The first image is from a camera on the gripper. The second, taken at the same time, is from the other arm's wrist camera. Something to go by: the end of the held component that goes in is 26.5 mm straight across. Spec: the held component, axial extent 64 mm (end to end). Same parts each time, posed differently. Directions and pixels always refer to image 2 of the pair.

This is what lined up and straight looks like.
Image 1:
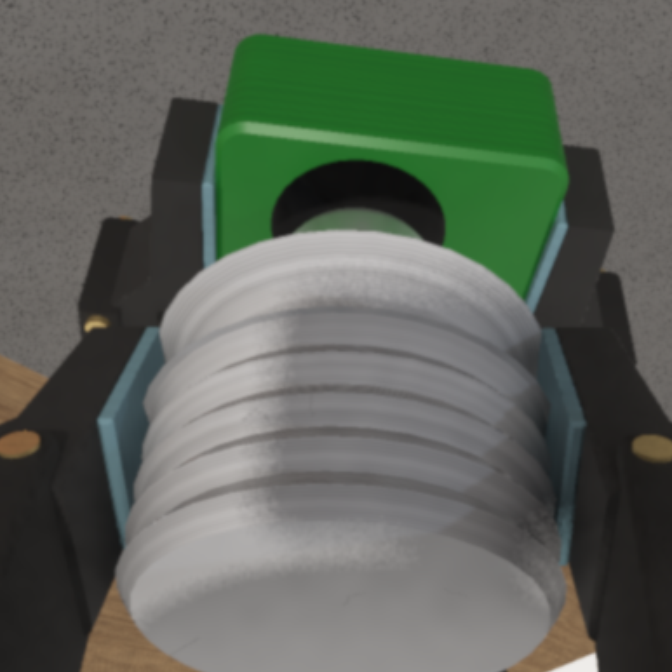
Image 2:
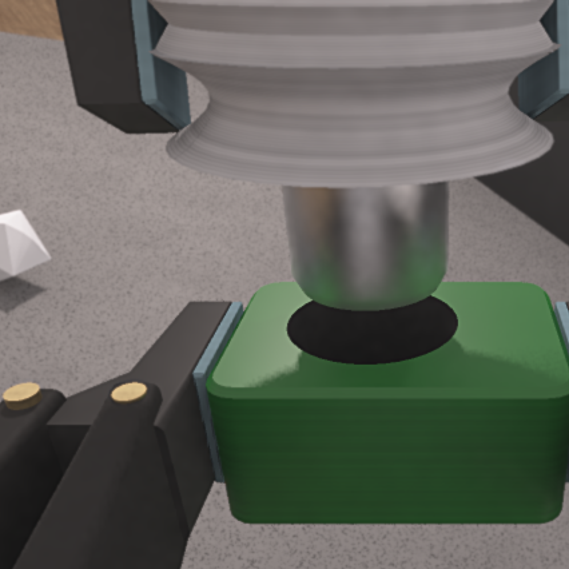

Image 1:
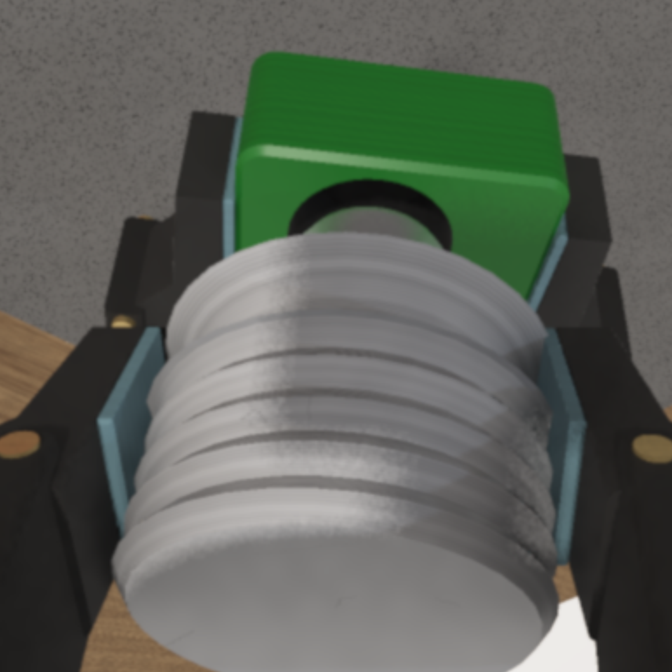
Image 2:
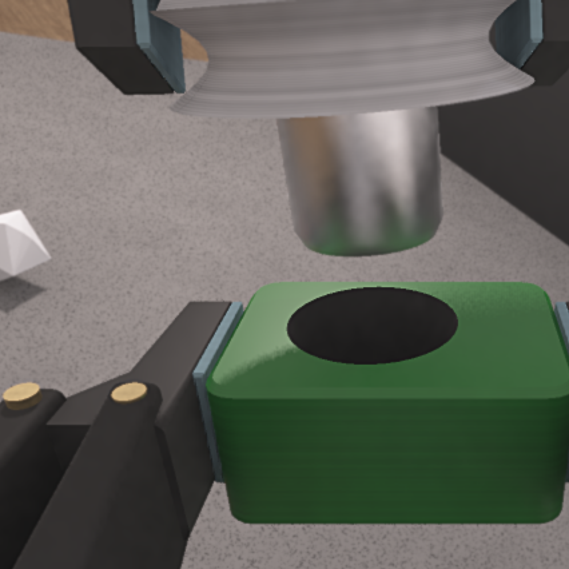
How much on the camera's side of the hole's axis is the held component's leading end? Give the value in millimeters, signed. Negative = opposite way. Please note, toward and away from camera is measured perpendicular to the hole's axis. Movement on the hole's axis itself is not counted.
-8.7
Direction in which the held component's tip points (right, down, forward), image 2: [0.06, 0.89, 0.46]

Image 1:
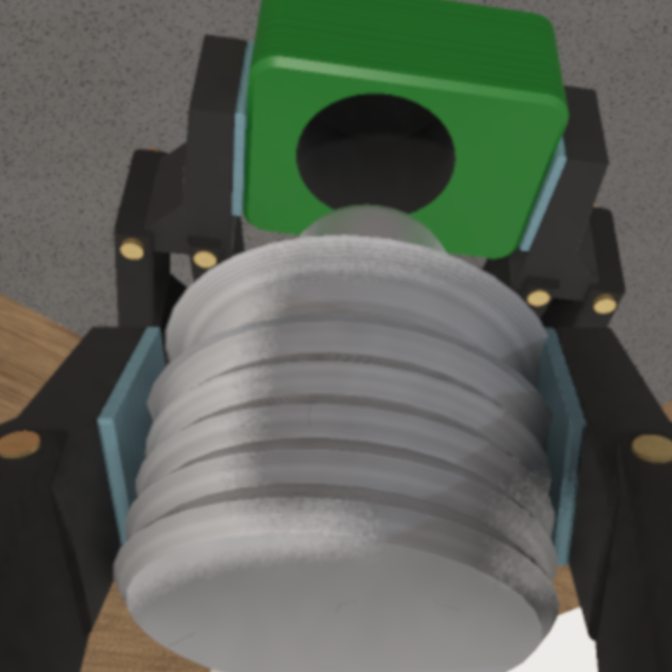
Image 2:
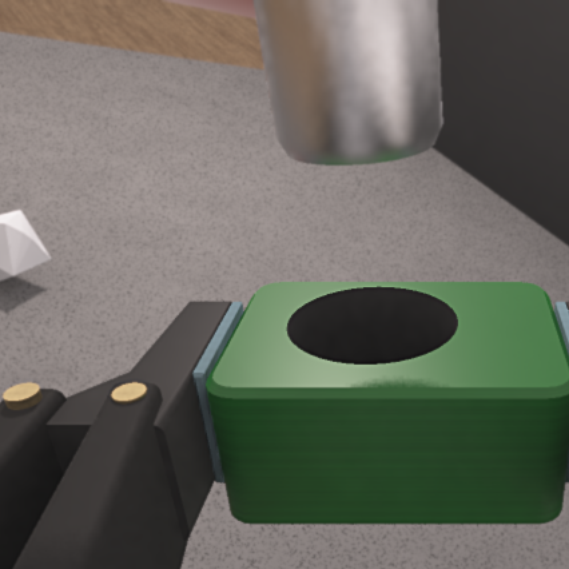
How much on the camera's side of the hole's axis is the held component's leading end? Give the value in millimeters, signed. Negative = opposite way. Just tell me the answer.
-4.2
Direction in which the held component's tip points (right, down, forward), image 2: [0.05, 0.86, 0.50]

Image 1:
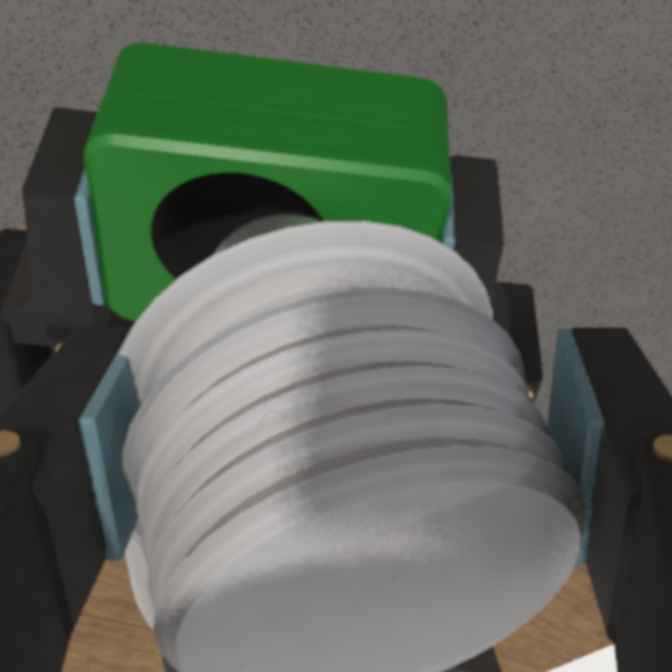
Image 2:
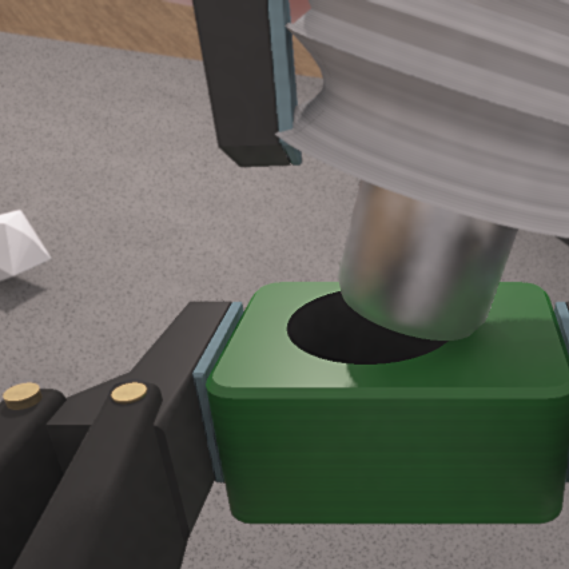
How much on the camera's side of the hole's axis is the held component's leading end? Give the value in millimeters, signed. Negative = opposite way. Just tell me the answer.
2.3
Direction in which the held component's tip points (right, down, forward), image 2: [-0.28, 0.87, 0.41]

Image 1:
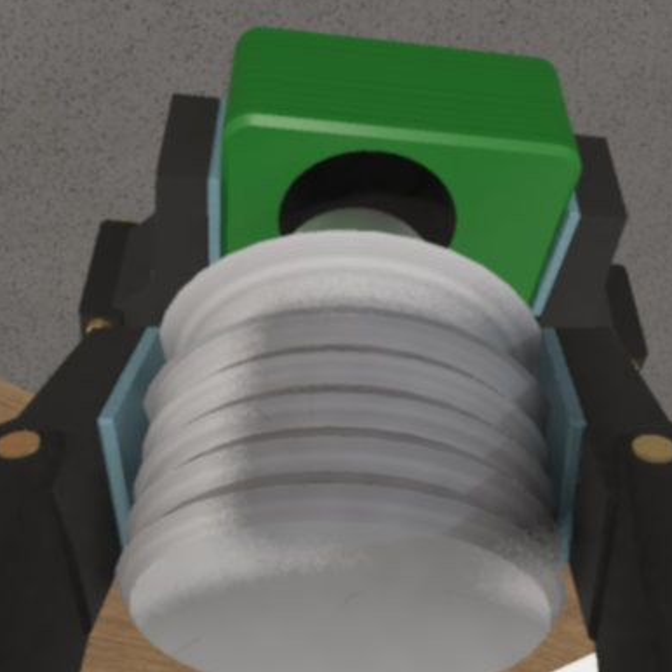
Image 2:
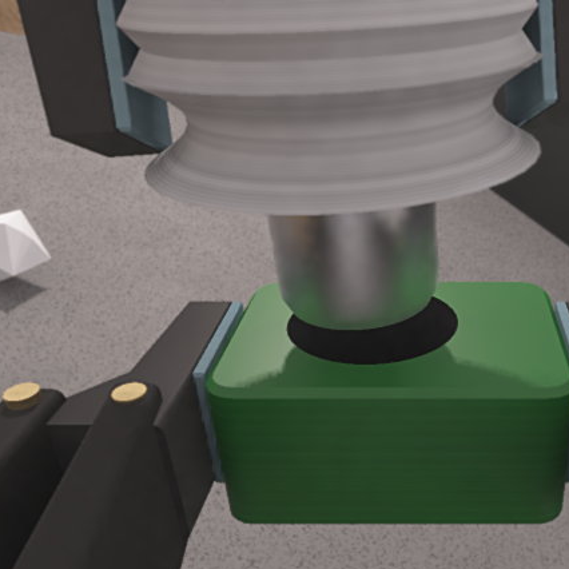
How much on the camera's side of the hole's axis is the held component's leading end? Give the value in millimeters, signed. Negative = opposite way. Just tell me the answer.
2.9
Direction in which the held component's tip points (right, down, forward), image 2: [0.03, 0.86, 0.52]

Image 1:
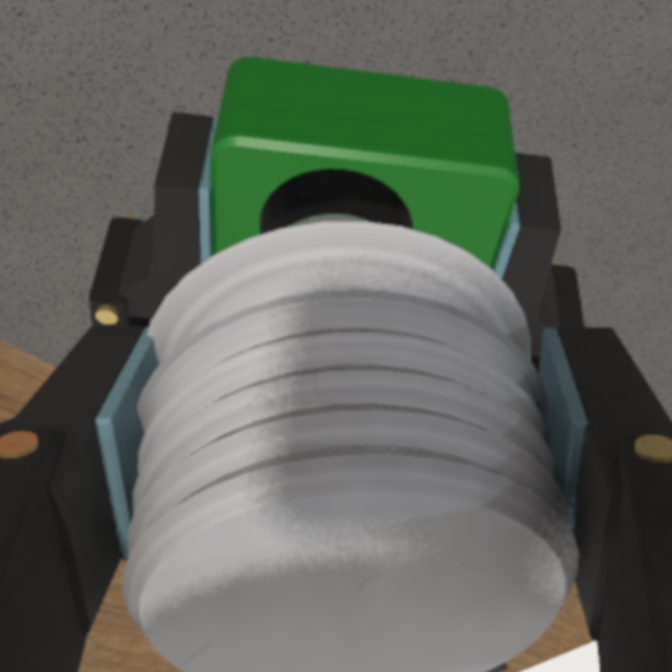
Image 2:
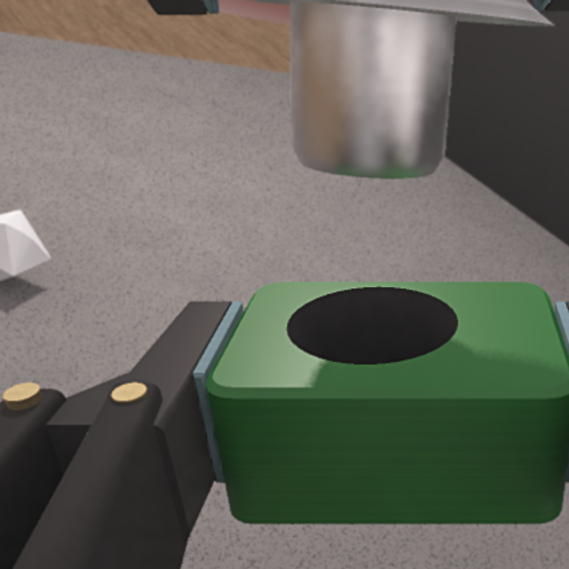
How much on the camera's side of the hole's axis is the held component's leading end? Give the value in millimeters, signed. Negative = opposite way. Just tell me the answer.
-12.9
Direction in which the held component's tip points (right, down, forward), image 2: [-0.08, 0.90, 0.42]
